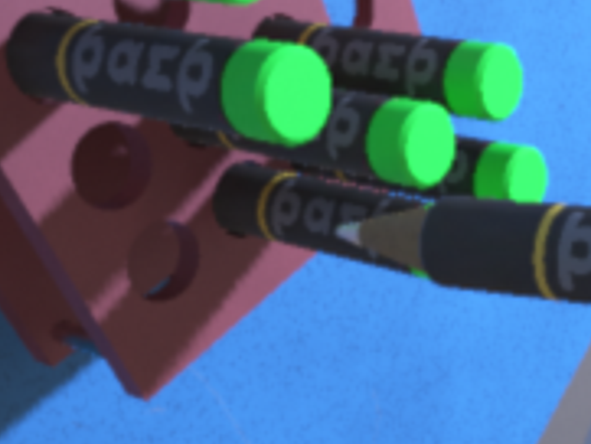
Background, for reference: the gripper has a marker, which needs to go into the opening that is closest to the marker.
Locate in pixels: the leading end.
(340, 231)
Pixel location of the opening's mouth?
(112, 166)
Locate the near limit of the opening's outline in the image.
(71, 156)
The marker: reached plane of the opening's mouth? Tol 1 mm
No
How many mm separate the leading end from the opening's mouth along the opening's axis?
53.5 mm
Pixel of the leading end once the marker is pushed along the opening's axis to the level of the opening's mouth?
(130, 182)
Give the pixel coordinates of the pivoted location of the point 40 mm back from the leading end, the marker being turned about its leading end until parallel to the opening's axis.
(539, 277)
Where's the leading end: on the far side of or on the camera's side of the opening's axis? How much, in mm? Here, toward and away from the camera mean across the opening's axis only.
Far side, 4.3 mm
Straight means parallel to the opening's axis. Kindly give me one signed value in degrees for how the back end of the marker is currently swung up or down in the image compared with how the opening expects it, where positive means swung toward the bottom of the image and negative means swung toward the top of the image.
-5.9°
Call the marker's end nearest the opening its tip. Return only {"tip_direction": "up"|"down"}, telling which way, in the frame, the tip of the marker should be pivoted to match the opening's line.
{"tip_direction": "up"}
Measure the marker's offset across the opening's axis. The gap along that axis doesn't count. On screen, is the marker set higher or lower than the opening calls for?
lower
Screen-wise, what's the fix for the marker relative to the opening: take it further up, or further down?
Take it further up on the screen.
